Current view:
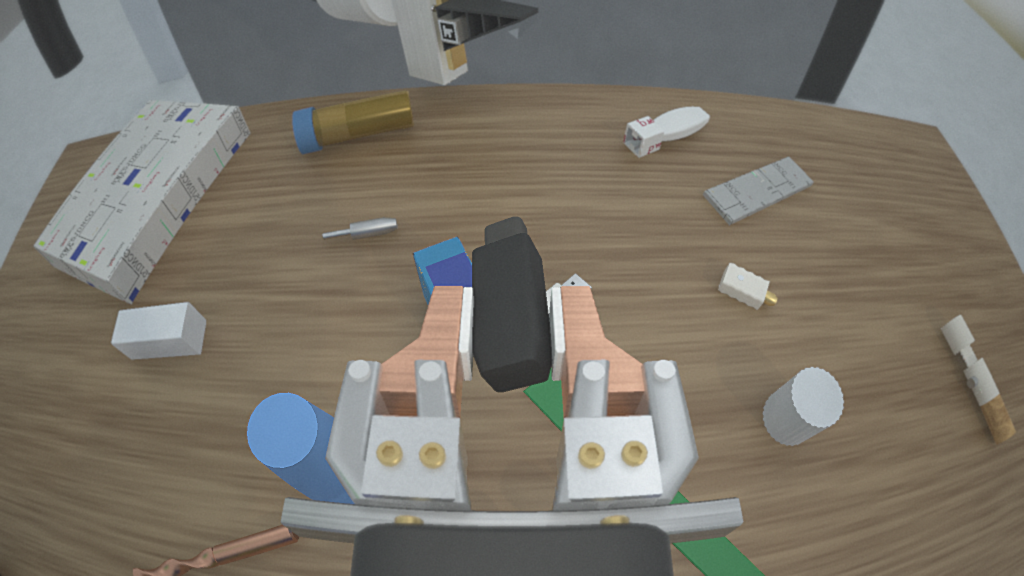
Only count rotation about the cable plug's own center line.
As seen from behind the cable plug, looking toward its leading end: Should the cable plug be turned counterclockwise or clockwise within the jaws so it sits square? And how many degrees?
clockwise, 23°
